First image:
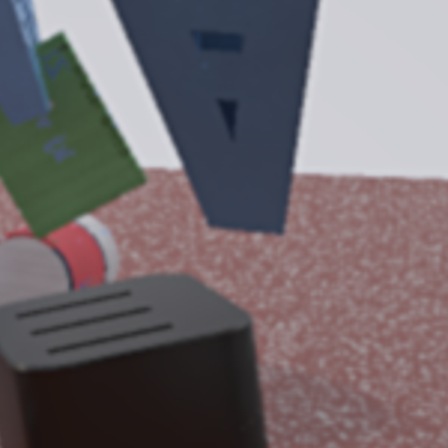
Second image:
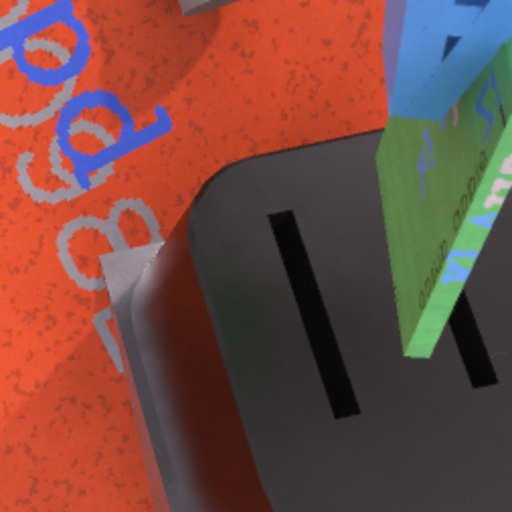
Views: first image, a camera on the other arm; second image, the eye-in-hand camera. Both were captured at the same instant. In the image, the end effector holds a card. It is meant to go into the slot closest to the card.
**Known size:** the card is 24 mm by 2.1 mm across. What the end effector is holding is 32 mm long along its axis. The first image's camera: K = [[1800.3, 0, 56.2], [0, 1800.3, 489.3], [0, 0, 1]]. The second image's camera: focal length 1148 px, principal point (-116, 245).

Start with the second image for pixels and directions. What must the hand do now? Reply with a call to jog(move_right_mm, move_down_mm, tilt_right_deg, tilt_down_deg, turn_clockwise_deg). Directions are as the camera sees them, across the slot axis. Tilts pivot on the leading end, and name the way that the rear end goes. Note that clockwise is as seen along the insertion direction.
jog(-0.2, -0.3, 5, 21, -19)
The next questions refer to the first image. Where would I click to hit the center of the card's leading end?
(92, 210)
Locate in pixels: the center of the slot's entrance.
(110, 338)
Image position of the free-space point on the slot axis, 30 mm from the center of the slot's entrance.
(87, 185)
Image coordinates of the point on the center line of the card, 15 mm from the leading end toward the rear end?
(52, 142)
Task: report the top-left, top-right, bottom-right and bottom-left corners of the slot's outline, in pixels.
(46, 350), (170, 323), (174, 327), (49, 353)
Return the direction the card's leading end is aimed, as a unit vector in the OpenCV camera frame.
[0.50, 0.78, 0.37]
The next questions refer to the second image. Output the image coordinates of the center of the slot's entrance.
(313, 311)
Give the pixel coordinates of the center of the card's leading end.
(400, 251)
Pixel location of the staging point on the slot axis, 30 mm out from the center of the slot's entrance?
(418, 233)
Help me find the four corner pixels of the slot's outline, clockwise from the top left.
(267, 214), (292, 209), (361, 413), (334, 419)
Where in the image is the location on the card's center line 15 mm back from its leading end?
(441, 143)
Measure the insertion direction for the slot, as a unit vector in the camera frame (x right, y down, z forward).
[0.03, 0.29, 0.96]
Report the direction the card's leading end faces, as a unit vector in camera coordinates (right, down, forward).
[0.11, 0.62, 0.78]
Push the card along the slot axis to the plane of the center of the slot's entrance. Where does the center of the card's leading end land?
(314, 314)
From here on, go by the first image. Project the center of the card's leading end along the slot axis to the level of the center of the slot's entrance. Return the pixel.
(111, 338)
